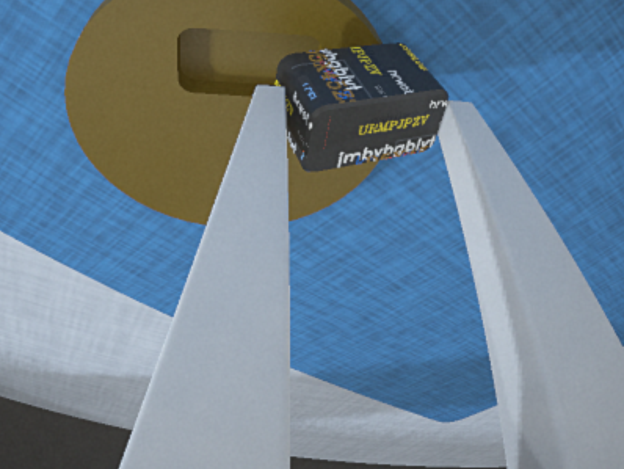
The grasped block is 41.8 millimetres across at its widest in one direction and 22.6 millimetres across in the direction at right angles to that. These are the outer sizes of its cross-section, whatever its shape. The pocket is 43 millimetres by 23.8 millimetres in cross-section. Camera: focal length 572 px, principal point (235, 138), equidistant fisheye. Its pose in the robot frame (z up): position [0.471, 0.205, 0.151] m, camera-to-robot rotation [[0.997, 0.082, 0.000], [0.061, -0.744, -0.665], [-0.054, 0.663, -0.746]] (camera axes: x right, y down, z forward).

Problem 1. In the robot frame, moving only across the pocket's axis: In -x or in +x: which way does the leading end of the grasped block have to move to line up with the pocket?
-x
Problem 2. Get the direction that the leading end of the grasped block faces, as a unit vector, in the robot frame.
[-0.32, -0.02, -0.95]
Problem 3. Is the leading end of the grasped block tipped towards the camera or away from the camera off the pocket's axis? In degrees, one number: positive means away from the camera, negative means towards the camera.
-2
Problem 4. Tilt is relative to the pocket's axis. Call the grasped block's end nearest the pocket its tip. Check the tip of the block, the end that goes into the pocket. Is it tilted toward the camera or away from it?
Toward the camera
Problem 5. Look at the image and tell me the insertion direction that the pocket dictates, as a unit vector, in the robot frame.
[0.00, 0.00, -1.00]
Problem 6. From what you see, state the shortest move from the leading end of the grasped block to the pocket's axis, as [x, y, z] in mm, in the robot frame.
[-27.3, -2.8, 0.0]
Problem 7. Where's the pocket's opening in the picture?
(248, 65)
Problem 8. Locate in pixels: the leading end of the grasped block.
(340, 78)
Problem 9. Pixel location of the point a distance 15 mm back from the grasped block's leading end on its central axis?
(362, 109)
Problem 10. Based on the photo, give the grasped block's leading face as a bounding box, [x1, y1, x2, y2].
[273, 42, 406, 115]
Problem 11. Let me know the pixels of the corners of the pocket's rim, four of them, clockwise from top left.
(176, 26), (324, 36), (313, 101), (178, 91)
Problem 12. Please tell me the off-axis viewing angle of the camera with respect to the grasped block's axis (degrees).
44
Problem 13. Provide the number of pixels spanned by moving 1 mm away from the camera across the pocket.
2.7
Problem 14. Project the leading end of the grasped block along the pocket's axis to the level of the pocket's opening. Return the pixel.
(338, 65)
